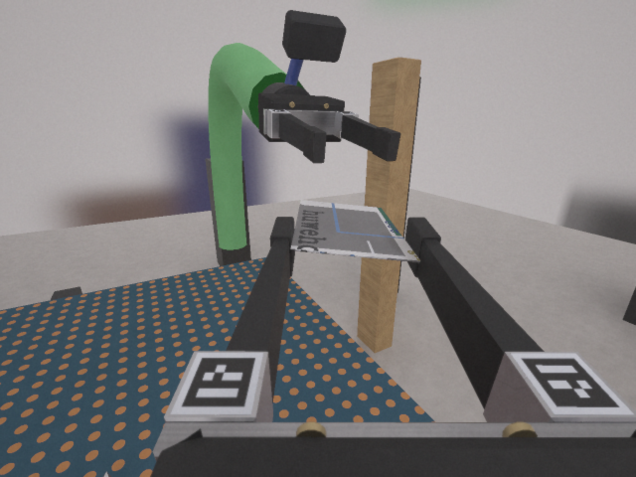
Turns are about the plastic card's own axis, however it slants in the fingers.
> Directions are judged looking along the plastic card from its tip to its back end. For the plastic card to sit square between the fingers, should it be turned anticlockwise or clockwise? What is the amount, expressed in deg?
6° clockwise
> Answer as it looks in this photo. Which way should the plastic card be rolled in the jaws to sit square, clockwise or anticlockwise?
Anticlockwise
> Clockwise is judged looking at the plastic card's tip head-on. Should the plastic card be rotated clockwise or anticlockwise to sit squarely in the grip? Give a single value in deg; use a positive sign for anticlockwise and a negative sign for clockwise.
-6
